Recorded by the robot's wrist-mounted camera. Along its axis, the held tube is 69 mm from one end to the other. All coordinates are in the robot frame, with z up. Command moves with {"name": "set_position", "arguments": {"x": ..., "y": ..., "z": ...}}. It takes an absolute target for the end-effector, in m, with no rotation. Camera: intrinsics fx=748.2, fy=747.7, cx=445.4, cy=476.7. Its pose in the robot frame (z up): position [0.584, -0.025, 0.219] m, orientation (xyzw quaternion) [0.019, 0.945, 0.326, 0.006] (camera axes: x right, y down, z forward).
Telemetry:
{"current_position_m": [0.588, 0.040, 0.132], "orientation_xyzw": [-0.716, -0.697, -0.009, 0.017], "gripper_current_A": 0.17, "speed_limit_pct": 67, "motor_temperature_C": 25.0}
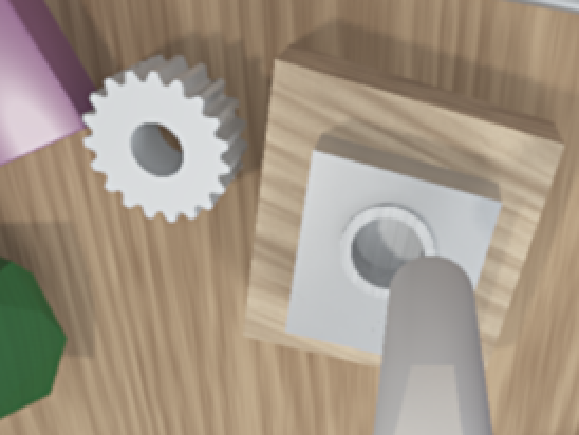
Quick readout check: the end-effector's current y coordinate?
0.040
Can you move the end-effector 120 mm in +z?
{"name": "set_position", "arguments": {"x": 0.588, "y": 0.040, "z": 0.252}}
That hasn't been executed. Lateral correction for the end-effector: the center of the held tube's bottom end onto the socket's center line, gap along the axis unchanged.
{"name": "set_position", "arguments": {"x": 0.599, "y": 0.043, "z": 0.132}}
